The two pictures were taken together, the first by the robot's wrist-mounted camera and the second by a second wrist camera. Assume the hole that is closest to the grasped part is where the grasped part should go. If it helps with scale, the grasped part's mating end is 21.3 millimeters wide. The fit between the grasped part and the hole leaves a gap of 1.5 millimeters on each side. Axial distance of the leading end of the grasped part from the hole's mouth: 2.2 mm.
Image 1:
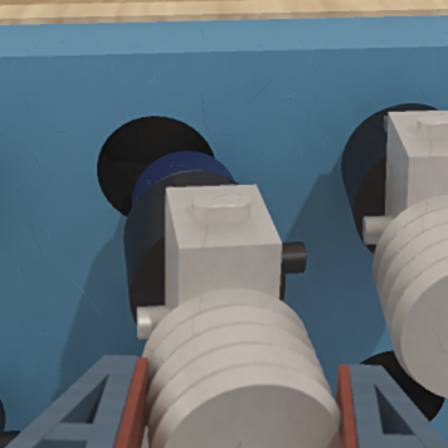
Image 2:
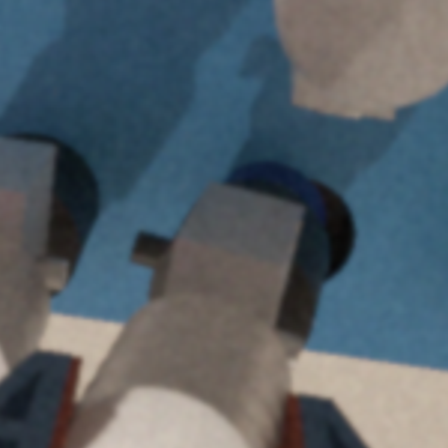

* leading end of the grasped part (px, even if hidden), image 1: (184, 197)
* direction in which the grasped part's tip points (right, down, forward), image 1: [-0.22, -0.36, 0.91]
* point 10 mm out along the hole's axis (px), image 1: (153, 192)
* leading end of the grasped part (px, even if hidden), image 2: (269, 212)
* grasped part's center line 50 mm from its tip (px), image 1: (218, 331)
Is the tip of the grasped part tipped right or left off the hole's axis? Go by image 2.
right
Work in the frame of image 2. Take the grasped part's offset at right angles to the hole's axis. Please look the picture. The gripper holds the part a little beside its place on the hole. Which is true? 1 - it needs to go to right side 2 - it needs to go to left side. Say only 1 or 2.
1
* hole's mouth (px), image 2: (293, 235)
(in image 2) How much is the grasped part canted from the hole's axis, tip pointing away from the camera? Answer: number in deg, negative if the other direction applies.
+1
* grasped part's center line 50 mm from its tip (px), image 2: (214, 344)
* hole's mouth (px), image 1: (157, 171)
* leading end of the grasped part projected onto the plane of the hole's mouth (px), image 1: (185, 193)
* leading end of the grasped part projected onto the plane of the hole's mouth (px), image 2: (269, 207)
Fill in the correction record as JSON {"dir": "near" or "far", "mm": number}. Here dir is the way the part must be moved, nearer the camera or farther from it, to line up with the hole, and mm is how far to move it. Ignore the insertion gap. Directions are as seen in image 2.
{"dir": "far", "mm": 5.8}
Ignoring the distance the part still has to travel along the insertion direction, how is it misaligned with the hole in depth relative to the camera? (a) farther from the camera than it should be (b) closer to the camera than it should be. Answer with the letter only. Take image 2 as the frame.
b
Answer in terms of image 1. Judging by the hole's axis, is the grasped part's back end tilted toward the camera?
yes
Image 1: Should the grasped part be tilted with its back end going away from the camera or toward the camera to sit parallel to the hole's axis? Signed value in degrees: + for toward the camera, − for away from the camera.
-2
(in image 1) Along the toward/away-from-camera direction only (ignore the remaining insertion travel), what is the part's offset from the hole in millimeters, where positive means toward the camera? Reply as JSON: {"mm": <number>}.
{"mm": -3.9}
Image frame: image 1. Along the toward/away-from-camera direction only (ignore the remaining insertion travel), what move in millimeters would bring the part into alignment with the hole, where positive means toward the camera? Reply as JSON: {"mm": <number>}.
{"mm": 3.9}
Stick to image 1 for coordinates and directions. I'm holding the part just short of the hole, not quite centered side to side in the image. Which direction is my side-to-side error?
Rightward.
